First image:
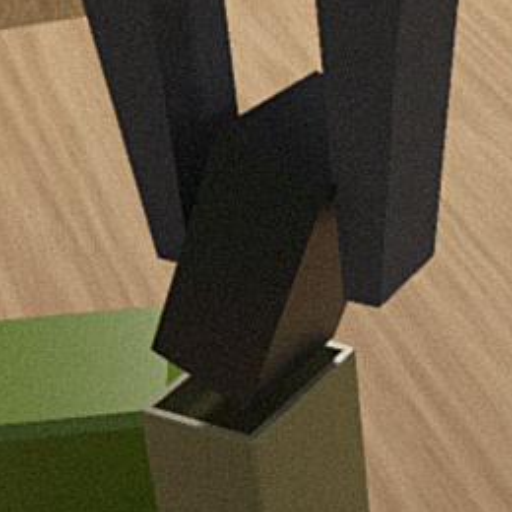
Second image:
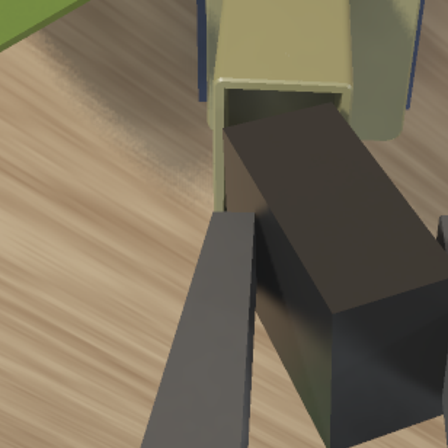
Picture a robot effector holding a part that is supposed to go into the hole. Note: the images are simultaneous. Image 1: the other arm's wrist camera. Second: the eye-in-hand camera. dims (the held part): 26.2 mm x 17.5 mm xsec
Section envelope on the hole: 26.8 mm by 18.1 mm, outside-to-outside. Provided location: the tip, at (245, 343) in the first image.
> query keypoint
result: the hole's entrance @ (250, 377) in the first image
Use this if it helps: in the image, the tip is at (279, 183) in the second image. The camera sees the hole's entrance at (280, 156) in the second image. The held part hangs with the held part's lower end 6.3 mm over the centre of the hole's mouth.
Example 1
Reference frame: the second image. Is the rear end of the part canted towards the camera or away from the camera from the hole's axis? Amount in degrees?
towards, 5°
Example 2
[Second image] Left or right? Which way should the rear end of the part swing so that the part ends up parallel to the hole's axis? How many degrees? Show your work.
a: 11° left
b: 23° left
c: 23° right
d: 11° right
Tip at (279, 183)
30 mm back along its center line: (360, 314)
If it were straight, that would be at (273, 337)
The difference has a component of 86.3 px right
At about 7.45 px/mm, that's 86.3 / 7.45 = 11.6 mm
Its rear end leans asin(11.6 / 30) = 23° that way, so its tip points left
So: b
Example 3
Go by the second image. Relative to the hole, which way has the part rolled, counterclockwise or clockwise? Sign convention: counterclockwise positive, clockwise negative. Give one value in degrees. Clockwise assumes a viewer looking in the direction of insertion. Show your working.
Across its tip, its midline runs from (225, 197) to (330, 169)
Matched to the hole, that would run from (225, 195) to (330, 171)
So it's rolled about 2° counterclockwise
So: 2
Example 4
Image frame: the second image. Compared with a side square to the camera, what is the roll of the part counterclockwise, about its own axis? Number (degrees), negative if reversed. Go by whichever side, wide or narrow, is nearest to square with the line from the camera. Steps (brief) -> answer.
Across its tip, its midline runs from (225, 197) to (330, 169)
Square to the camera, that would run from (231, 213) to (326, 153)
So it's rolled about 23° clockwise
So: -23
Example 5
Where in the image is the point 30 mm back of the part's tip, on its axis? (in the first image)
(300, 187)
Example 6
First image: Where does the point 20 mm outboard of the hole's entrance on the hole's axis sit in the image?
(234, 264)
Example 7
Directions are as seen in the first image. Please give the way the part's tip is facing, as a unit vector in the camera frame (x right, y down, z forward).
[-0.36, 0.69, 0.63]
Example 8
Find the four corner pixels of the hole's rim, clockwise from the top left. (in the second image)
(223, 88), (342, 93), (331, 217), (223, 213)
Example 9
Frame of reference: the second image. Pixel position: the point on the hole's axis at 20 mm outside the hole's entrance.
(276, 248)
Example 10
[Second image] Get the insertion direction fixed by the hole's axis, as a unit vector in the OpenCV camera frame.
[0.00, -0.63, 0.78]
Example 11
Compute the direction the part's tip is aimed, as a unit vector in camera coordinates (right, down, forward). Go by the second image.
[-0.39, -0.53, 0.76]
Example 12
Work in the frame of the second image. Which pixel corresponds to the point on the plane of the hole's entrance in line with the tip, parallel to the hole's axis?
(280, 156)
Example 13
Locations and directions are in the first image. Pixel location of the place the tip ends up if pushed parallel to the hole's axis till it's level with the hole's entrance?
(250, 377)
